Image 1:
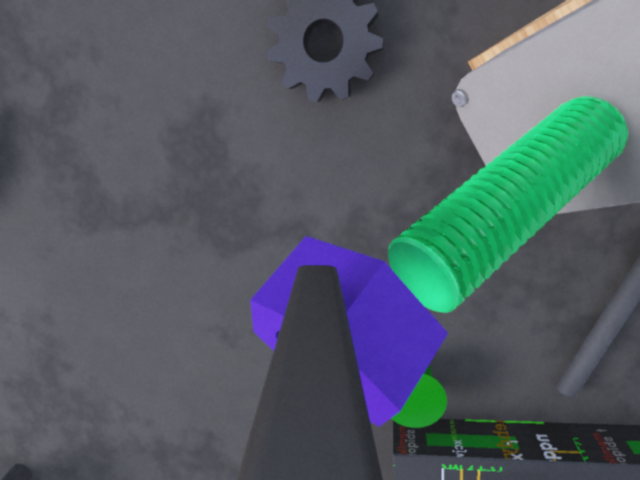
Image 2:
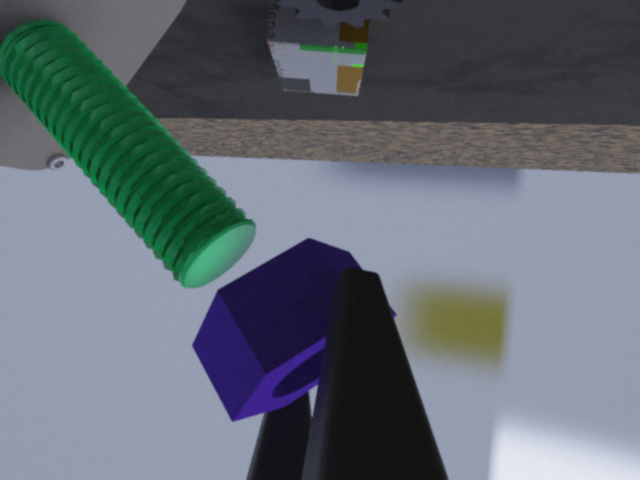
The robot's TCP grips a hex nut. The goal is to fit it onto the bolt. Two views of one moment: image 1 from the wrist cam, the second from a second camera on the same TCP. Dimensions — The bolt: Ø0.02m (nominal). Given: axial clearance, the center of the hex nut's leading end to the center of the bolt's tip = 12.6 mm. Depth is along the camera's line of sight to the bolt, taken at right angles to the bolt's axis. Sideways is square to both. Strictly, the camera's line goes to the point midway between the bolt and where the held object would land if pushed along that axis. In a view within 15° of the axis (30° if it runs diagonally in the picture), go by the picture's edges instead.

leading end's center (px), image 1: (366, 299)
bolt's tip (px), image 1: (419, 277)
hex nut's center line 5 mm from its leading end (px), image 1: (353, 318)
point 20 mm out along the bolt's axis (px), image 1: (352, 336)
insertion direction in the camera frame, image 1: [0.74, -0.55, 0.38]
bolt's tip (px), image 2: (221, 257)
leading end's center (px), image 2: (273, 295)
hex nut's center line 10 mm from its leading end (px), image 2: (299, 335)
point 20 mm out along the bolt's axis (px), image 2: (287, 329)
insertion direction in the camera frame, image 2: [-0.68, -0.69, 0.24]
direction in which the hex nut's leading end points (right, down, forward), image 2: [-0.54, -0.74, 0.40]
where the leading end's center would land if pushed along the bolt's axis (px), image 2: (233, 252)
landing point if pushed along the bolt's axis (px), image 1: (408, 264)
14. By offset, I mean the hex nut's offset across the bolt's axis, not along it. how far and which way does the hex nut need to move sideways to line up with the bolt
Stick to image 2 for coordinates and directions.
2.5 mm left
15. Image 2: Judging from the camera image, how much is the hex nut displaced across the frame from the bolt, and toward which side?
2.5 mm toward the right
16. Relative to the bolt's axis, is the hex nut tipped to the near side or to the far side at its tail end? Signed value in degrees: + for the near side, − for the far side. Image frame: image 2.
8.4
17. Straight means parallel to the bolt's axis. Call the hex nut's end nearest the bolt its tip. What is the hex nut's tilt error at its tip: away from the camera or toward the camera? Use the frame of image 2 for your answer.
The tip is off by 8.4° away from the camera.
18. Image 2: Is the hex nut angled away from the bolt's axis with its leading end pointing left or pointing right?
right
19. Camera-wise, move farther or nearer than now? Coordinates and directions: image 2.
Nearer
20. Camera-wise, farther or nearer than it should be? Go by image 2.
Farther
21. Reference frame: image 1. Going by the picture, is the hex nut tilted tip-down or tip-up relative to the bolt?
tip-up
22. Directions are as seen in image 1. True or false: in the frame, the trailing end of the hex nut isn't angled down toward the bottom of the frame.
False
